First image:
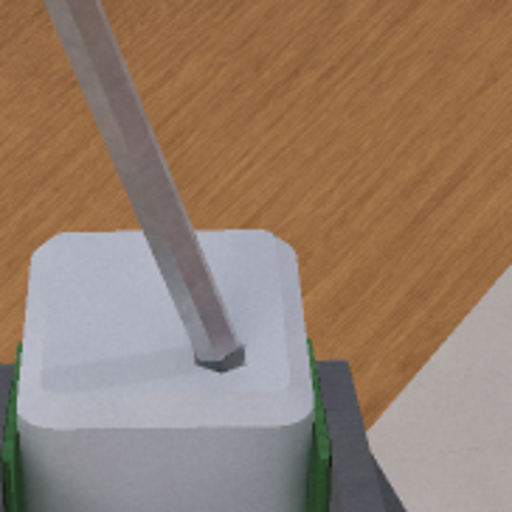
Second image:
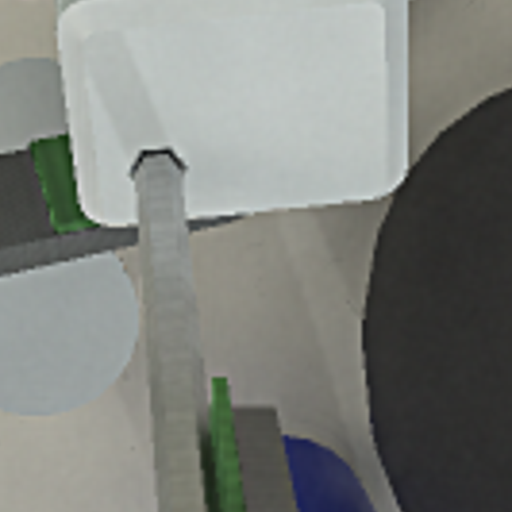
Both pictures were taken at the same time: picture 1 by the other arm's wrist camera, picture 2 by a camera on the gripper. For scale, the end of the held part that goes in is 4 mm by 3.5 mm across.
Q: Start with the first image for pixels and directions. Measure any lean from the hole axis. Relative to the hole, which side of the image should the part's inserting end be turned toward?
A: Left

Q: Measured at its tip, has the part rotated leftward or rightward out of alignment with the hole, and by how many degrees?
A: Rightward, 19°

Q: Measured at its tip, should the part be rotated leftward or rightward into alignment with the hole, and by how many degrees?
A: Leftward, 19°
